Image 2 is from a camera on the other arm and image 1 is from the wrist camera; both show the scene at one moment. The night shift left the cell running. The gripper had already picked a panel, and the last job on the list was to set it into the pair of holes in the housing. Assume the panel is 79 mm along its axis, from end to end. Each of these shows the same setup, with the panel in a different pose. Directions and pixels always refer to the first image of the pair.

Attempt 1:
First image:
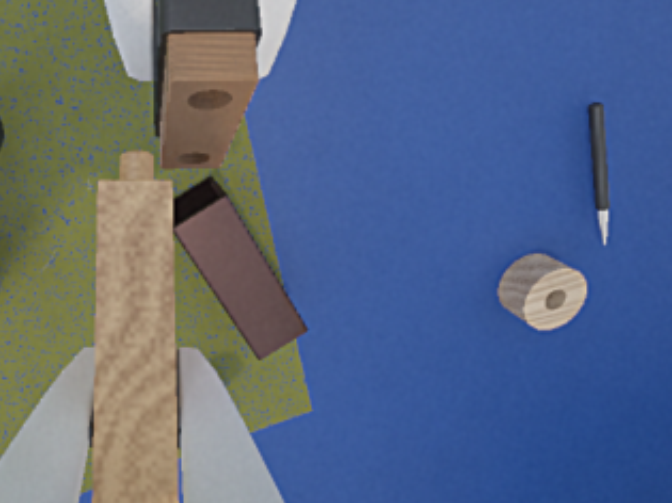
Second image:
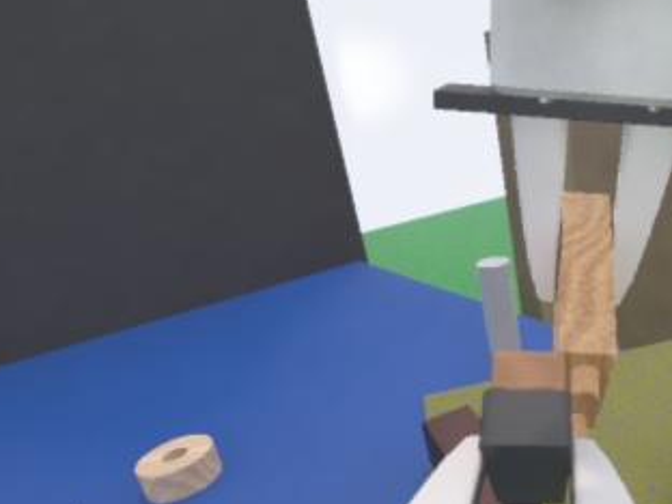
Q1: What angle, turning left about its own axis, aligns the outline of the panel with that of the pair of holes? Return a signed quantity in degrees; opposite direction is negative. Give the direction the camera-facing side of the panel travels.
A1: -2
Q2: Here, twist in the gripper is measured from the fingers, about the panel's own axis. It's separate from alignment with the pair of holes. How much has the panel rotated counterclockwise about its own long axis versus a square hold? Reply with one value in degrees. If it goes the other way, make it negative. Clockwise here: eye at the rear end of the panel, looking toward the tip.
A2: 0
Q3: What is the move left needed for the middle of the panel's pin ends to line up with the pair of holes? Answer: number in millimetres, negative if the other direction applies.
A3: -16.7
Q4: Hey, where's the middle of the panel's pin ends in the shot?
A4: [139, 173]
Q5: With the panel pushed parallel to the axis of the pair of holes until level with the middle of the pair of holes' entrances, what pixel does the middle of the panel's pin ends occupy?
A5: [139, 168]

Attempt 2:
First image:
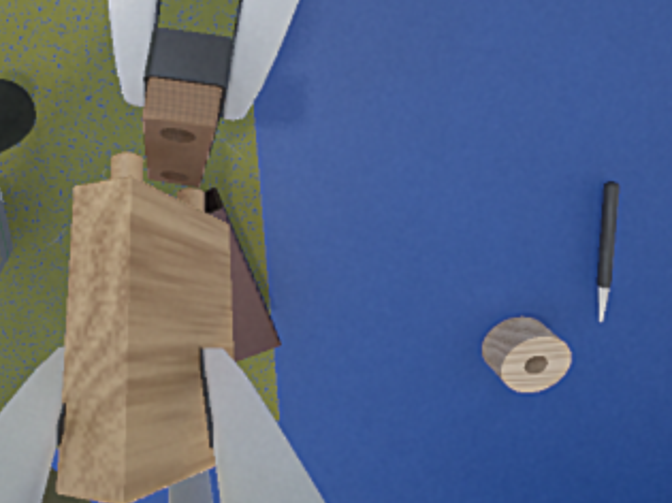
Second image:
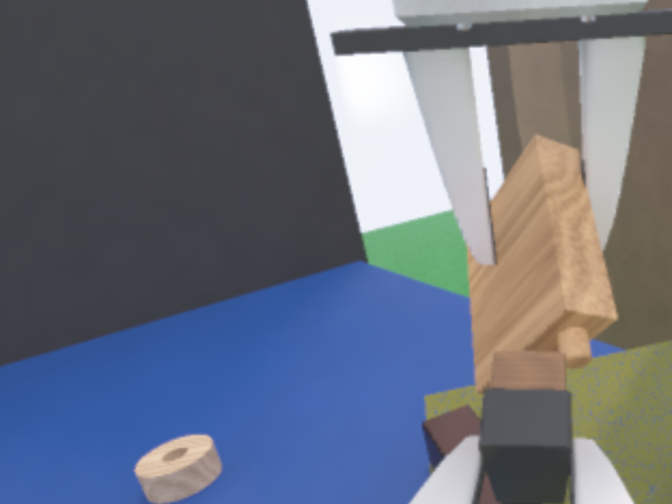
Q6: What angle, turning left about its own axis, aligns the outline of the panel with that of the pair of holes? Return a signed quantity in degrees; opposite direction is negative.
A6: -30
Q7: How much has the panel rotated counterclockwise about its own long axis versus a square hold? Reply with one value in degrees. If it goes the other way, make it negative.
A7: 30
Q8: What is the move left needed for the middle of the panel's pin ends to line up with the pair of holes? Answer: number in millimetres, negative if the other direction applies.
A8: -3.2
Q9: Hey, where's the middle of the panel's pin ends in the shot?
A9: [161, 175]
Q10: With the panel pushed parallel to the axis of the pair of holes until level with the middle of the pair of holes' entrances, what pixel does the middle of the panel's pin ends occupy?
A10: [163, 162]

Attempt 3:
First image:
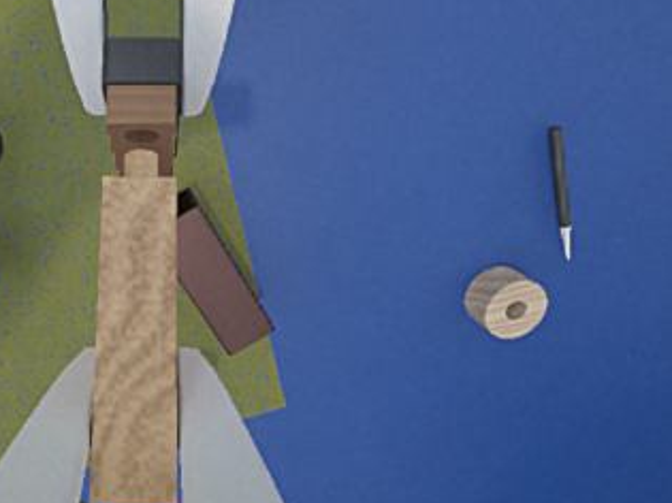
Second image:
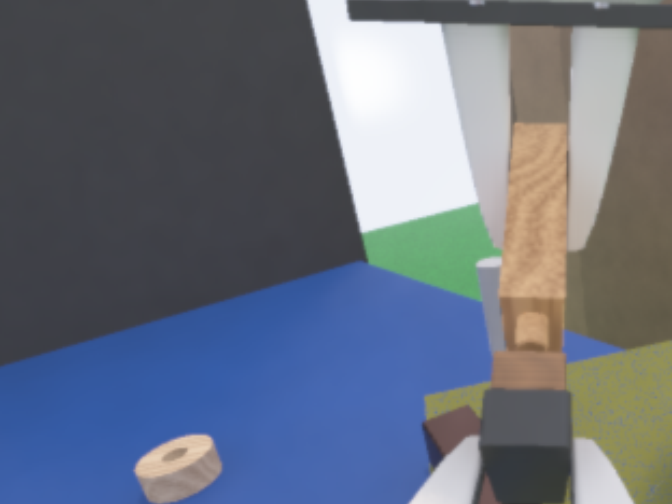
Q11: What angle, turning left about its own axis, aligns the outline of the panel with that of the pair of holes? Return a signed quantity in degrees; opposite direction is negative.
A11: 0
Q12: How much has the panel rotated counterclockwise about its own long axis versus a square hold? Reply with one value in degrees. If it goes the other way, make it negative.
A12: 0
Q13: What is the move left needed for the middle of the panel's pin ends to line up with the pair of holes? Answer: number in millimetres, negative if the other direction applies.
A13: 0.0
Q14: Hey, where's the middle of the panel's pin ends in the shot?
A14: [143, 175]
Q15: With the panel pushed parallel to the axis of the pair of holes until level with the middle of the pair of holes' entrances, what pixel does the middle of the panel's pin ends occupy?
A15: [143, 159]

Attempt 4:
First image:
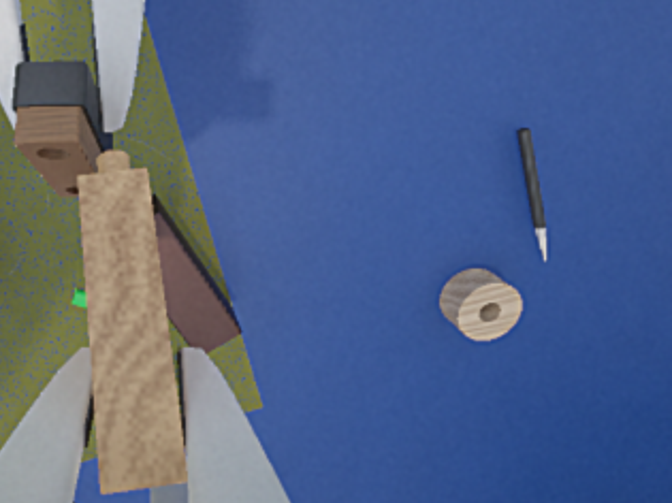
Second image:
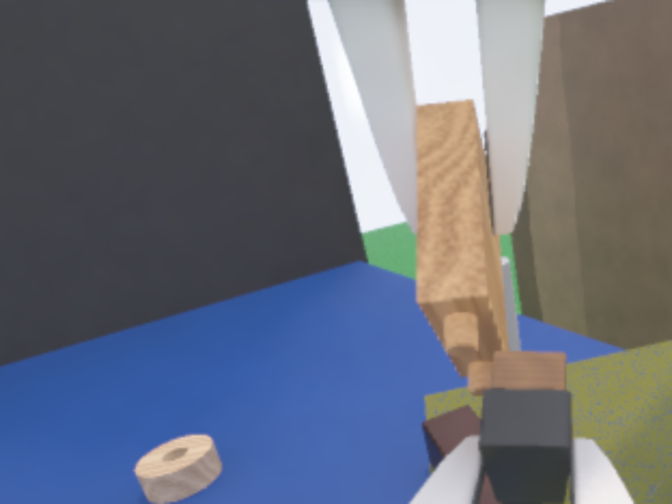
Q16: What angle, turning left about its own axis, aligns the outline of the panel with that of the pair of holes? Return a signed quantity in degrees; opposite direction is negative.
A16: 3
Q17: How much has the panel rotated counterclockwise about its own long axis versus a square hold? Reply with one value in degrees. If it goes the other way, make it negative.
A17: 0
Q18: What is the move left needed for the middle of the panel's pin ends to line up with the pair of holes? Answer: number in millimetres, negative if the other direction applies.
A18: 16.0
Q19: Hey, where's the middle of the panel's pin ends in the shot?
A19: [118, 183]
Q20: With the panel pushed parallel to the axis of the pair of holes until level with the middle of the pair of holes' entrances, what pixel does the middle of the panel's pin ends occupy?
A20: [118, 169]
